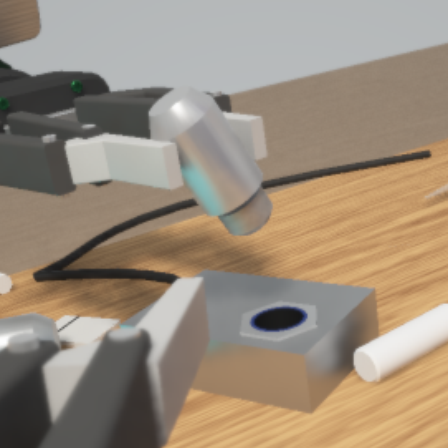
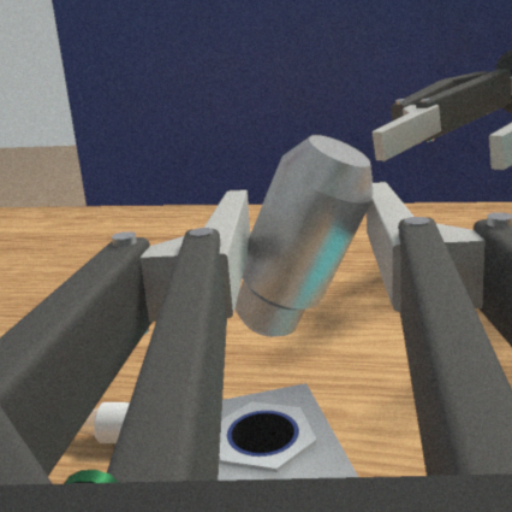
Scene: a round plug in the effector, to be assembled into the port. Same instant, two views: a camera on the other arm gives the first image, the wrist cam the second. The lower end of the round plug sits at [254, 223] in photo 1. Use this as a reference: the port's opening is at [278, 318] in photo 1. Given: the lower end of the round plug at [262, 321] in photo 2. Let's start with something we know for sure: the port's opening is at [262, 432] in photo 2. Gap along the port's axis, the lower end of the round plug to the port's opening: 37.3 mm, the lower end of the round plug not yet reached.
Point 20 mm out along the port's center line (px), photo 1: [271, 268]
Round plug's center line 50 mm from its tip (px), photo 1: [172, 105]
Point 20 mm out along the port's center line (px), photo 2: [257, 372]
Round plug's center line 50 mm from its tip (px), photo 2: [336, 157]
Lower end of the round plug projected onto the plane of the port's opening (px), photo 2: [271, 437]
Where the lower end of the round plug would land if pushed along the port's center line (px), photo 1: [268, 319]

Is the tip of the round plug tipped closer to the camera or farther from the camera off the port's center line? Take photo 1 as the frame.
Farther

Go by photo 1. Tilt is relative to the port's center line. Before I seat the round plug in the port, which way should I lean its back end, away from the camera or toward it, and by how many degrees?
Away from the camera, by 11 degrees.

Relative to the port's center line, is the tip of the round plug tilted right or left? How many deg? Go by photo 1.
Right, 24°

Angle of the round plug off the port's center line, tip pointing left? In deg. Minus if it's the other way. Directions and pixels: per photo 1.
-24

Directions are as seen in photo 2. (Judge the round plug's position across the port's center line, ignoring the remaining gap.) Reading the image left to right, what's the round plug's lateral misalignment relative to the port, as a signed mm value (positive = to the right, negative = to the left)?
+2.4 mm

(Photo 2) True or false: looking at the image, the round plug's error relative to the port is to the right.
True
